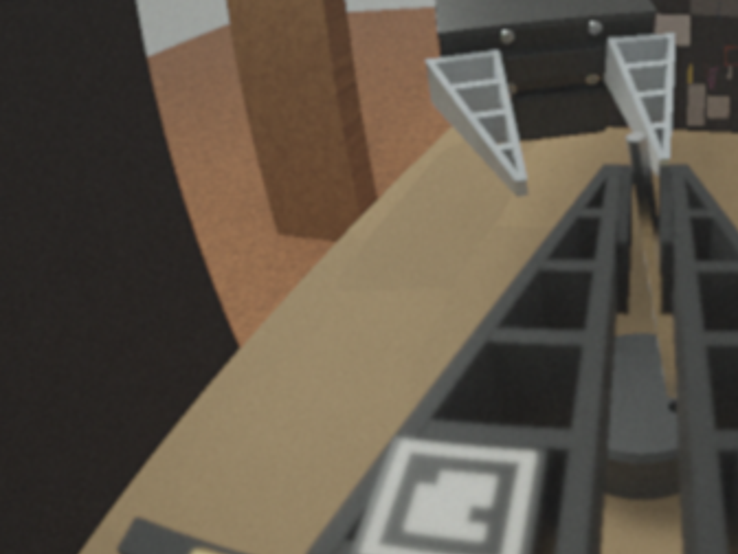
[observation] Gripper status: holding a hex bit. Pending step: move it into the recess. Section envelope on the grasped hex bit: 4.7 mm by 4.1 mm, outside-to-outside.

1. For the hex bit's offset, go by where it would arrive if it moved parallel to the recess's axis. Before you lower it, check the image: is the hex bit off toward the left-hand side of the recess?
Yes
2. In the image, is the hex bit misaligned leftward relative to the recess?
Yes
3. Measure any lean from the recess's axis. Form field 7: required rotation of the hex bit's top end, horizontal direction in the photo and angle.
Right, 7.7°
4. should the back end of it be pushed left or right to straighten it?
right
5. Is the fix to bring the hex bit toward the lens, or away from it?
Away from the lens, 5 mm.
